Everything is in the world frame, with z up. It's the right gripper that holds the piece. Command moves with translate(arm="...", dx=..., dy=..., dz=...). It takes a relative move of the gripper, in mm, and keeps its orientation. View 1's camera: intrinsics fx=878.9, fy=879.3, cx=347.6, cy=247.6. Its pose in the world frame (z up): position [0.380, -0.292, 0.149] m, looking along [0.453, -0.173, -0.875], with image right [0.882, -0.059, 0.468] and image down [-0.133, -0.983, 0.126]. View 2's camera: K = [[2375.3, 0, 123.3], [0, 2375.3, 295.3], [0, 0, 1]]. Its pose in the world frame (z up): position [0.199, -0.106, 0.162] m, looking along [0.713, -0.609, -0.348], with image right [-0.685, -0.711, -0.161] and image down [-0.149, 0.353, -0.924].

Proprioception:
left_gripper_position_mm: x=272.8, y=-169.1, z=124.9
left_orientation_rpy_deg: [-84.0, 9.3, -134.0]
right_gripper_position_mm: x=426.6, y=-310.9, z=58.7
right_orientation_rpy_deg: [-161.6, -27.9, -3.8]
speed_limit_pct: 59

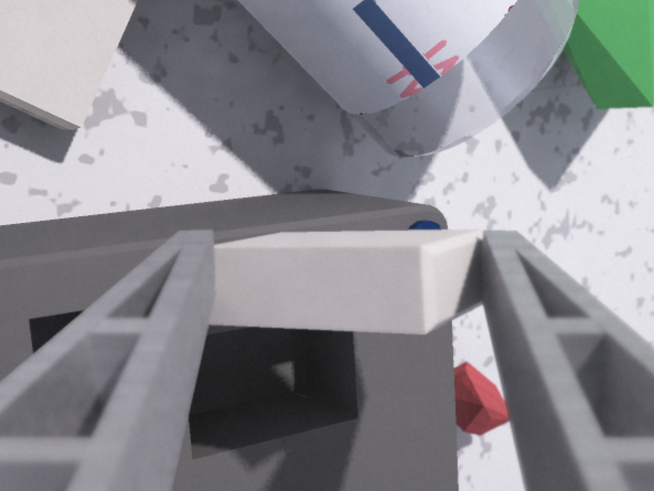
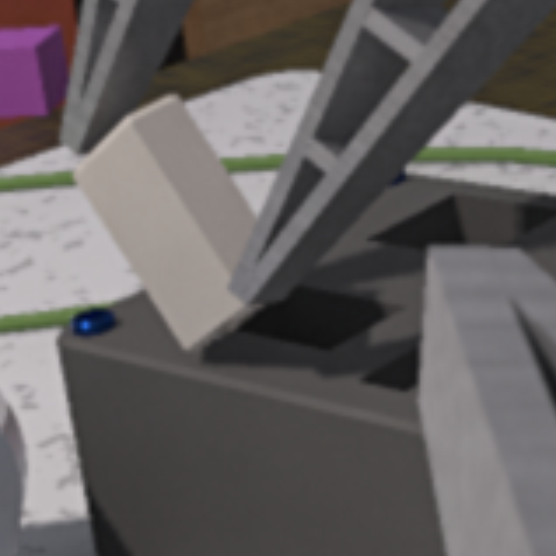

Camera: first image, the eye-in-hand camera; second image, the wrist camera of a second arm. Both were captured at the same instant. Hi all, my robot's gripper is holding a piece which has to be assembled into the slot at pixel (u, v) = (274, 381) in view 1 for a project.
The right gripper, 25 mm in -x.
translate(arm="right", dx=-25.0, dy=0.0, dz=0.0)
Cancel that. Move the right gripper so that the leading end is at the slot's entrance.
translate(arm="right", dx=6.7, dy=-17.6, dz=-7.2)
